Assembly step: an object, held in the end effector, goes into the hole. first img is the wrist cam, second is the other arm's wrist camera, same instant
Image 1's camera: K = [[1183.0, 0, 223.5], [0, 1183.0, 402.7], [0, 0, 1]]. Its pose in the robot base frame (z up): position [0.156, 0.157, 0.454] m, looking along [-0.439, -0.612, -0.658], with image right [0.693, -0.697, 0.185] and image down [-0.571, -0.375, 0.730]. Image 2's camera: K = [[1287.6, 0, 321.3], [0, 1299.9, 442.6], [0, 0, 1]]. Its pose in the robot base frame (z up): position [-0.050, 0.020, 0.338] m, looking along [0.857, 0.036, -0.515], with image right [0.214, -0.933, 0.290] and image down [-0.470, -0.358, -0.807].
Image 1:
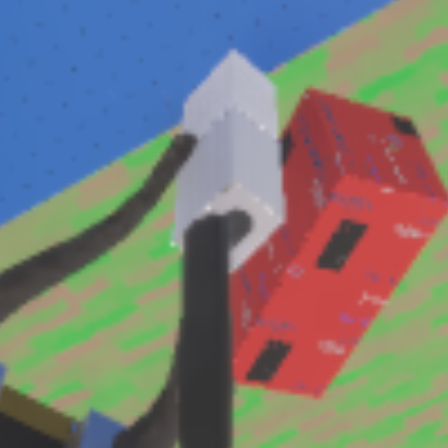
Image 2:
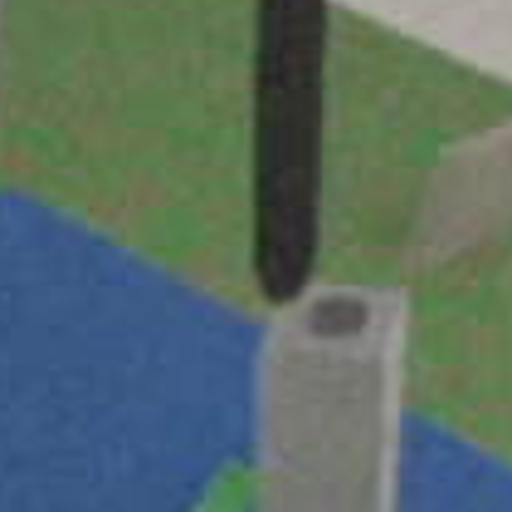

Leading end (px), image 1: [206, 221]
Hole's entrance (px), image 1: [228, 232]
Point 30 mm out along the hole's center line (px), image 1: [228, 315]
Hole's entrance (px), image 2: [336, 316]
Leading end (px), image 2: [285, 294]
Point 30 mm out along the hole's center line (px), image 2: [346, 24]
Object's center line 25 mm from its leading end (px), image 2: [290, 52]
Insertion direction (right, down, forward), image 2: [-0.03, 0.88, 0.48]
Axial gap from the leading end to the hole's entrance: 0.20 cm
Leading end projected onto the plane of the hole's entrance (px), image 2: [285, 312]
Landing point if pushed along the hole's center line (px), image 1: [206, 216]
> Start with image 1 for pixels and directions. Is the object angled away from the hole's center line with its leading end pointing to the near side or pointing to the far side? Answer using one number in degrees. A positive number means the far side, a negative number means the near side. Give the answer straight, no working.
1
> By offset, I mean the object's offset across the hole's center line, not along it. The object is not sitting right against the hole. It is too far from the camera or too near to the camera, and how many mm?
Too near to the camera, by 3.4 mm.
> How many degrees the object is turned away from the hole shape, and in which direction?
21° clockwise
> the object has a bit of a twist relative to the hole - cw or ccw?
cw
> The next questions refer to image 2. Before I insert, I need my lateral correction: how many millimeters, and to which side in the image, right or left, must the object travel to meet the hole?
5.5 mm, right
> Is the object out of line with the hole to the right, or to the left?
left
